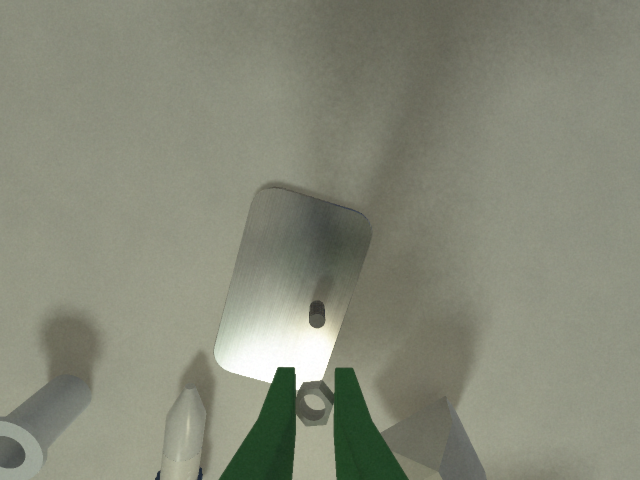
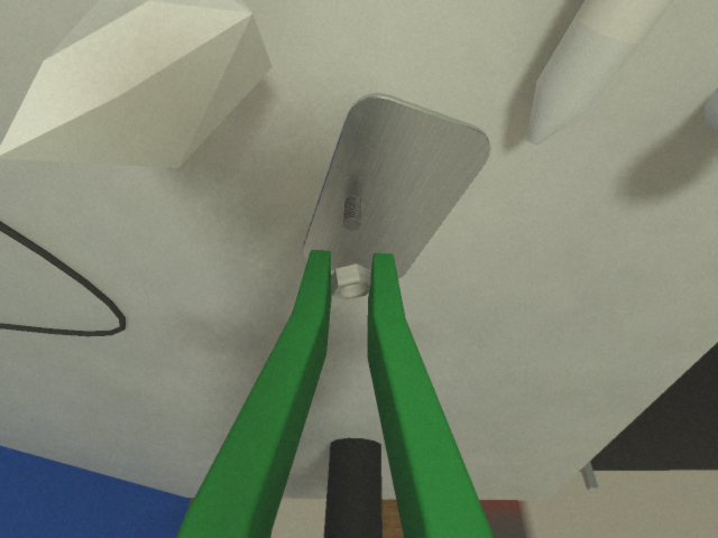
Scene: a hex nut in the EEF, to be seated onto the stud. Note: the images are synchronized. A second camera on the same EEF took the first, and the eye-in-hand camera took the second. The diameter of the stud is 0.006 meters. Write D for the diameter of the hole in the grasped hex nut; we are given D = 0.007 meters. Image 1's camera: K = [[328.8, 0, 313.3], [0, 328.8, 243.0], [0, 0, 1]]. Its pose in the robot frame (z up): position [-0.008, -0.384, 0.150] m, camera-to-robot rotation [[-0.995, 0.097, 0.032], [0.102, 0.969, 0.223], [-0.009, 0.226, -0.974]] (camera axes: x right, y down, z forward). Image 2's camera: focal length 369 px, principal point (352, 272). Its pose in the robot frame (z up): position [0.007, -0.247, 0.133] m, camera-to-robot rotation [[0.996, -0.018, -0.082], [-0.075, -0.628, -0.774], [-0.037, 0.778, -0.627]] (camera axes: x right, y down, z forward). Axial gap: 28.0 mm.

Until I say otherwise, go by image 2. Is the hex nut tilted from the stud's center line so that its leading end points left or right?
Left
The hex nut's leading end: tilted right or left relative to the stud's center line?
Left
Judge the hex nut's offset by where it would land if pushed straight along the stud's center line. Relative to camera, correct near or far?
Far
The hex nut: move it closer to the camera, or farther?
Farther
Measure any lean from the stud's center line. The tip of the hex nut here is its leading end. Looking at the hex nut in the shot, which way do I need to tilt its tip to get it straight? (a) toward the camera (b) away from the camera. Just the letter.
b
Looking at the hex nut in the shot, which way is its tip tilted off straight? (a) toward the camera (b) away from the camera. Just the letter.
a
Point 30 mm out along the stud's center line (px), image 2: (347, 299)
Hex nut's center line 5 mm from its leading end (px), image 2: (352, 290)
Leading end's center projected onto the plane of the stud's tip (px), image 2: (353, 204)
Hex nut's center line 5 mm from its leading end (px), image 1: (312, 407)
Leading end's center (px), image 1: (316, 397)
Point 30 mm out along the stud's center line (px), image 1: (317, 373)
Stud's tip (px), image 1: (317, 321)
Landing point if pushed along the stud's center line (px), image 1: (316, 344)
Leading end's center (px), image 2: (349, 273)
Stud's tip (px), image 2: (351, 224)
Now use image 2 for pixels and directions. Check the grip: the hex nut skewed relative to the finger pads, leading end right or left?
Left
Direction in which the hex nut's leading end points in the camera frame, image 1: [0.22, -0.04, 0.97]
